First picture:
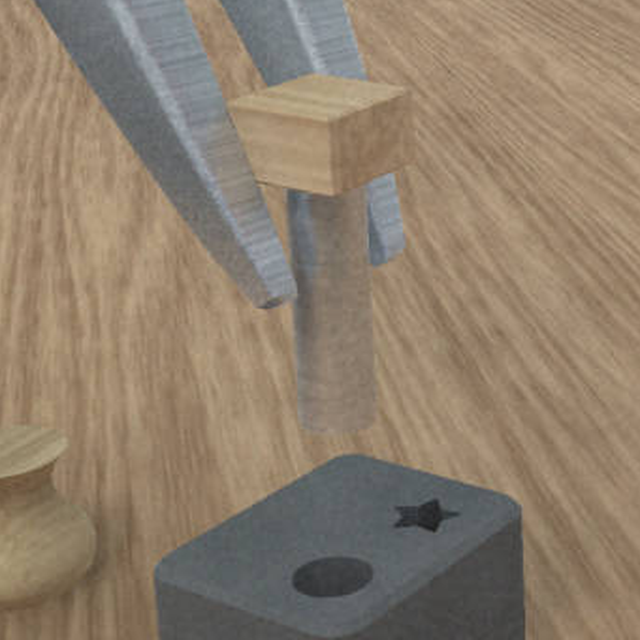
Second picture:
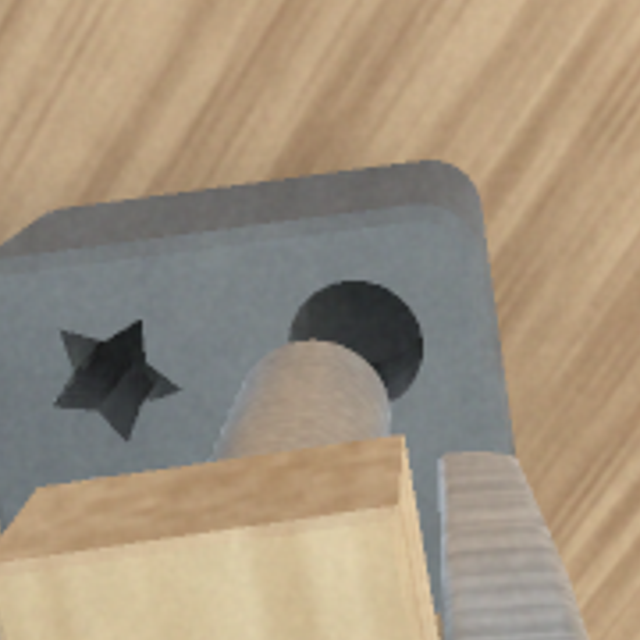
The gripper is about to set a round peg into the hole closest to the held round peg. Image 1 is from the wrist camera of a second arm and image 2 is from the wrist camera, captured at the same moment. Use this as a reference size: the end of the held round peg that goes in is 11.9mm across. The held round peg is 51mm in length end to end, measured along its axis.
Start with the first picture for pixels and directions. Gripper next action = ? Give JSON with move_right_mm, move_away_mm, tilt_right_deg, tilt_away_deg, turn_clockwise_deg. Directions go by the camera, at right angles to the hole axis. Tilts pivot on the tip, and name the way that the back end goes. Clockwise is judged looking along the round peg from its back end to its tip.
{"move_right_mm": -2.1, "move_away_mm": 0.7, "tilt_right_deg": 0, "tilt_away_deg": 2, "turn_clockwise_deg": 0}
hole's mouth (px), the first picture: (332, 576)
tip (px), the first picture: (338, 417)
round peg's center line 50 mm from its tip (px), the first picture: (320, 102)
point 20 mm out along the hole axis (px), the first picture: (326, 457)
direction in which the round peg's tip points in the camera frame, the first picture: [0.02, 0.97, 0.25]
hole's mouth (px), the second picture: (356, 346)
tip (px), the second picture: (313, 414)
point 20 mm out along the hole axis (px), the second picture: (337, 411)
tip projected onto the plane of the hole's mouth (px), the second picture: (343, 327)
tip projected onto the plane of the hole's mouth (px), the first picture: (346, 577)
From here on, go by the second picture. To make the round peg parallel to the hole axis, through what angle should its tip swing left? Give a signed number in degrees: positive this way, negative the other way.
-1
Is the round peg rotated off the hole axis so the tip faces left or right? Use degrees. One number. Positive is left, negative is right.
1
